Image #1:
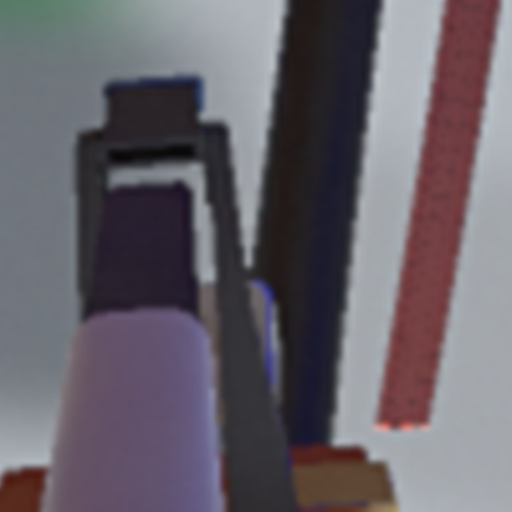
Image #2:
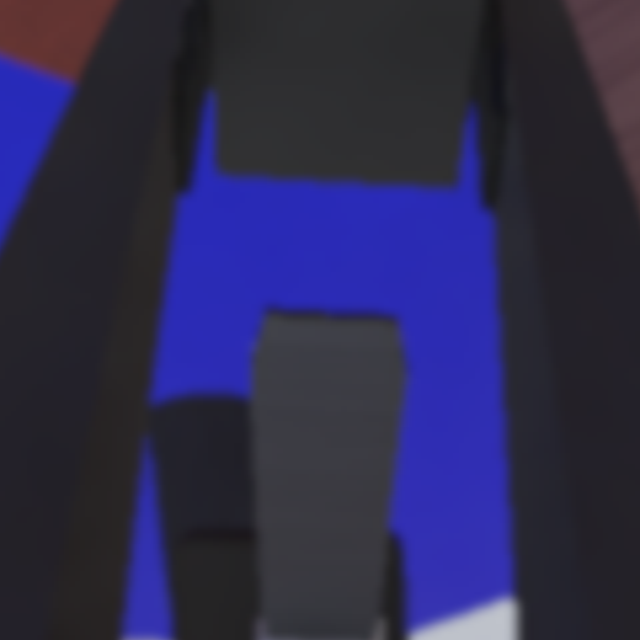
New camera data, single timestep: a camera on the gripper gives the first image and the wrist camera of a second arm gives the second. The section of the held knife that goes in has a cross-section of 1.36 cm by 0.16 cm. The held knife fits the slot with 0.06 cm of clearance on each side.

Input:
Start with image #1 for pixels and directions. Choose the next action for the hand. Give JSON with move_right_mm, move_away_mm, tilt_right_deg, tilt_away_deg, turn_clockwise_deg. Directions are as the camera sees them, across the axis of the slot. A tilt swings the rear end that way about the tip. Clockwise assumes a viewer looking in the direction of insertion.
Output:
{"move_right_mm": 0.0, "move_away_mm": 0.0, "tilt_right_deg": 0, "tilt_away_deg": 0, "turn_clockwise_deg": 0}
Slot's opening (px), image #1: (151,153)
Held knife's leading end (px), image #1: (149,184)
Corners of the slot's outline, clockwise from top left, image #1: (107,148), (194,142), (195,158), (109,164)
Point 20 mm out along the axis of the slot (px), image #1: (149,186)
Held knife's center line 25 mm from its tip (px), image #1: (147,233)
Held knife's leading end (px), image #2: (331,314)
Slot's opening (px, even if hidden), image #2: (338,159)
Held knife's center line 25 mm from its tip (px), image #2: (325,462)
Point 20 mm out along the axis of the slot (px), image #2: (330,320)
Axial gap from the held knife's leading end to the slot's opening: 19 mm
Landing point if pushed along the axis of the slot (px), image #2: (338,160)
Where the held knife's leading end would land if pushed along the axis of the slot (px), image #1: (151,153)
